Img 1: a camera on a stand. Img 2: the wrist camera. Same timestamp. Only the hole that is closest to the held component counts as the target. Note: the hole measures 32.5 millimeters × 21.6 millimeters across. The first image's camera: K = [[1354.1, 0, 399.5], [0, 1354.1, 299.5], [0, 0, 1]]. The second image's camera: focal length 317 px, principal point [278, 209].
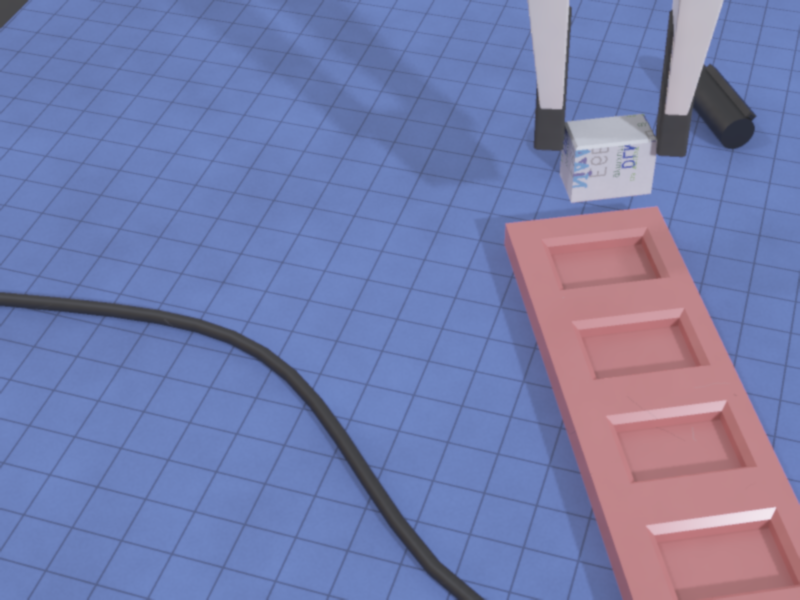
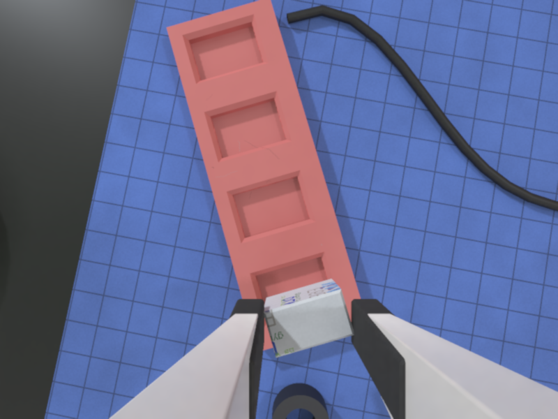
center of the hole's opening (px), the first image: [604, 257]
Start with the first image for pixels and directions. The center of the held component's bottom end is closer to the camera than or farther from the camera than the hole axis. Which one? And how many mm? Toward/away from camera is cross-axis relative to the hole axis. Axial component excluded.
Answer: farther, 0.6 mm
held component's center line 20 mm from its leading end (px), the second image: [308, 322]
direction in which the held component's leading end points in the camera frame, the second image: [0.02, 0.05, 1.00]
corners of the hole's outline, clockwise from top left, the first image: [548, 242], [643, 231], [662, 273], [564, 285]
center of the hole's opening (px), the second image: [294, 289]
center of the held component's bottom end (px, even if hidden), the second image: [304, 306]
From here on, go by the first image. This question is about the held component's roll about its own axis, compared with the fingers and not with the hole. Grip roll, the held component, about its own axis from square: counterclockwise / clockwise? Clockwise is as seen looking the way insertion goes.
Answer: counterclockwise
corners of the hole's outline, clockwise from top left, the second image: [254, 276], [321, 256], [334, 302], [267, 321]
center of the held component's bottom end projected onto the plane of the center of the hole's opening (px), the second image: [300, 290]
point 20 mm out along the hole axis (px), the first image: [610, 210]
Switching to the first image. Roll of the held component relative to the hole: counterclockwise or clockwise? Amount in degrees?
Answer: 0.0°
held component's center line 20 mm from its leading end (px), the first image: [610, 133]
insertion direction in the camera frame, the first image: [0.01, 0.73, 0.68]
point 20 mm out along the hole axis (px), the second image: [296, 298]
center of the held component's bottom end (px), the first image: [604, 185]
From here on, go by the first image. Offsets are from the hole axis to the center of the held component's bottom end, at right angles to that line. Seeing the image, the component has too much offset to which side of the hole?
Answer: The left
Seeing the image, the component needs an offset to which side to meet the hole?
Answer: The right
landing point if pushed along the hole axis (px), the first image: [596, 255]
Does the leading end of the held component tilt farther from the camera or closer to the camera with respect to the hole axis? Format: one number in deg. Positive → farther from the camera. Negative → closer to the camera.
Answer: -0.1
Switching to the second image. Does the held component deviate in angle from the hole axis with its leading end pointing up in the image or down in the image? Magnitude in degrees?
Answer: up, 0.1°
